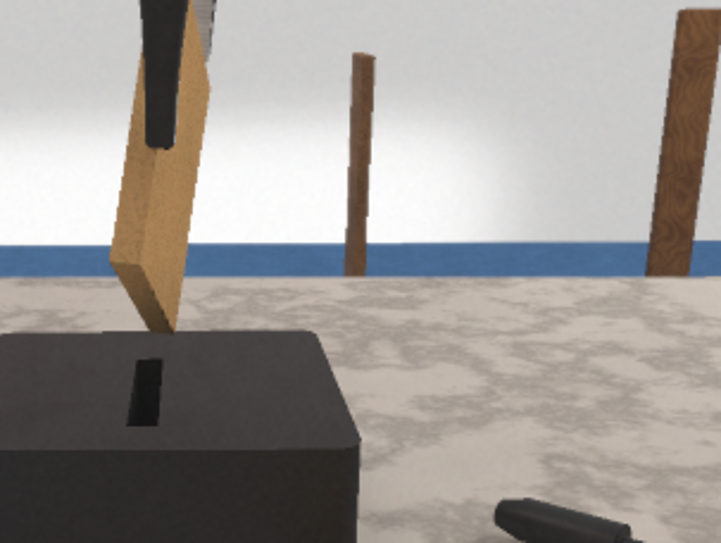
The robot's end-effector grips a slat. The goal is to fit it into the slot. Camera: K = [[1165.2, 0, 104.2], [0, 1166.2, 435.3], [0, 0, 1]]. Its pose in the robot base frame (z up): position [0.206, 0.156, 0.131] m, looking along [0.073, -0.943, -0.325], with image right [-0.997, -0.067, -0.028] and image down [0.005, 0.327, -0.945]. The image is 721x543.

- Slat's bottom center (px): (145, 302)
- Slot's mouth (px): (146, 389)
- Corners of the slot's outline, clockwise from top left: (136, 359), (163, 358), (158, 425), (126, 426)
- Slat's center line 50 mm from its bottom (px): (174, 107)
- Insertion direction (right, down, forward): [0.03, 0.95, 0.33]
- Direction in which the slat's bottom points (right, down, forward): [-0.15, 0.98, -0.14]
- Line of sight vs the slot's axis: 73°
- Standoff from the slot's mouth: 29.2 mm
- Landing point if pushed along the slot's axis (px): (147, 417)
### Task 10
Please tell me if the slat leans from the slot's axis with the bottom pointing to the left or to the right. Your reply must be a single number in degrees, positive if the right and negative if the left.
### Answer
-9
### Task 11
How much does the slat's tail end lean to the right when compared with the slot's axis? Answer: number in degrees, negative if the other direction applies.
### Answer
9
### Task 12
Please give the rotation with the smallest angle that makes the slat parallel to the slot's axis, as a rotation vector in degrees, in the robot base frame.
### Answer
[-28, 9, 0]
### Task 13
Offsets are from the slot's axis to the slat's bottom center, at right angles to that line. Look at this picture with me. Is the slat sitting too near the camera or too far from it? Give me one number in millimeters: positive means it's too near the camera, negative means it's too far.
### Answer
+23.9 mm
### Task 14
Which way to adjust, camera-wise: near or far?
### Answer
Far.
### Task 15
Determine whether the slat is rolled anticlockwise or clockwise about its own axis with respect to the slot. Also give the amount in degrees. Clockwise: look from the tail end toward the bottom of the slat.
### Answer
Clockwise, 8°
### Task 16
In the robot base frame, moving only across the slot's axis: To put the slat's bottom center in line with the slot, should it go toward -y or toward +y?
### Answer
-y
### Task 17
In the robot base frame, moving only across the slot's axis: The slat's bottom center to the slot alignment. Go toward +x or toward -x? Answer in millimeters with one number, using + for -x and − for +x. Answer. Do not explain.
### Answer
-1.0
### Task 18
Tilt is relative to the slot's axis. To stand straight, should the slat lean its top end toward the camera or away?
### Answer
toward
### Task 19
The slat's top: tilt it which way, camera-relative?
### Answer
Toward the camera.
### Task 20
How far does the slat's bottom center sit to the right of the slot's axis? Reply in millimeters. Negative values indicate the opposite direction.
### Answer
0.0
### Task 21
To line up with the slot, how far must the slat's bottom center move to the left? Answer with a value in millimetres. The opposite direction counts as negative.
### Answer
0.0
